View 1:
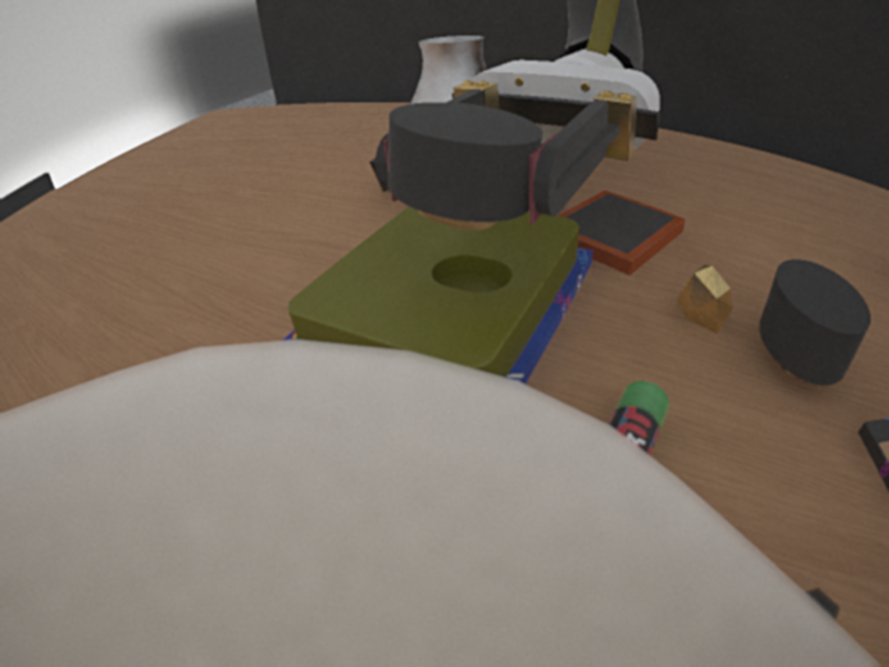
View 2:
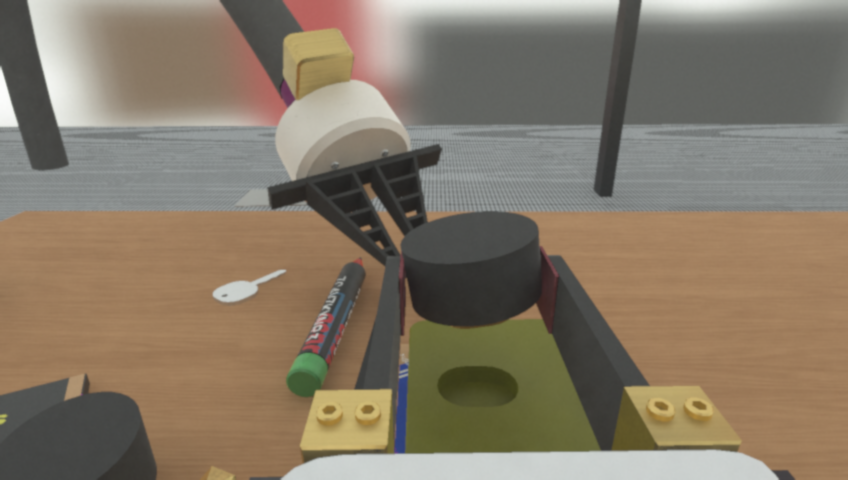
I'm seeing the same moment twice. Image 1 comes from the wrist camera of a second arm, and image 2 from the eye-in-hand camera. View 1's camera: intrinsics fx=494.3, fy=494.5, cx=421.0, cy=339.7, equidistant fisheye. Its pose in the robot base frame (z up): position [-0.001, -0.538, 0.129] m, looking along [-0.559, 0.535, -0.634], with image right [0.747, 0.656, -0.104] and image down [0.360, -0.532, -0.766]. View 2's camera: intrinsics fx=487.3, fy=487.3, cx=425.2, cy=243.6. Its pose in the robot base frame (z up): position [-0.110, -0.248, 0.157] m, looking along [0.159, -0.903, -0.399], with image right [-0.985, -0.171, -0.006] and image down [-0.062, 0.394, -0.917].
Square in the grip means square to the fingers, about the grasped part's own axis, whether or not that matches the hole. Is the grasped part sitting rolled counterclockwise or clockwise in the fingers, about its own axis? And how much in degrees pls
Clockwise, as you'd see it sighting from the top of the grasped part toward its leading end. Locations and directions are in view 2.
0 degrees
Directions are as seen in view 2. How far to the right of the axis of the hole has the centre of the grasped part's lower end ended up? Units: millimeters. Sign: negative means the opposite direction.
-1.1
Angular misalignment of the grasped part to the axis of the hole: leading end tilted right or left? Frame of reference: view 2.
right
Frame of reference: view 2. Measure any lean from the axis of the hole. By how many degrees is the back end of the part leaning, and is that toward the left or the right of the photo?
8°, toward the left.
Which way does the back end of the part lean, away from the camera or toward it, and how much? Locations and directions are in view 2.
Toward the camera, 3 degrees.
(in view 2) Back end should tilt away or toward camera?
away
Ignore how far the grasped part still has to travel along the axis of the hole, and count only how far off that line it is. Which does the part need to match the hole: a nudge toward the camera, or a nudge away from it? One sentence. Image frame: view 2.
It needs a nudge toward the camera.
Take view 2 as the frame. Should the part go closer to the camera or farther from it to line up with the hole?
Closer
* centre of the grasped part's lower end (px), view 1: (457, 211)
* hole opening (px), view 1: (471, 272)
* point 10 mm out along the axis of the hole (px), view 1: (470, 250)
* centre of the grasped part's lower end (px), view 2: (478, 311)
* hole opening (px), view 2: (477, 385)
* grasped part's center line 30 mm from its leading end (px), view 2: (469, 243)
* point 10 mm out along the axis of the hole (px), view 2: (478, 365)
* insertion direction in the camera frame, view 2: [0.01, 0.92, 0.40]
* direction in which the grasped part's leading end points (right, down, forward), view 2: [0.15, 0.89, 0.43]
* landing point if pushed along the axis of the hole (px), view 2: (475, 372)
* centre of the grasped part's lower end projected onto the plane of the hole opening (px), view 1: (462, 282)
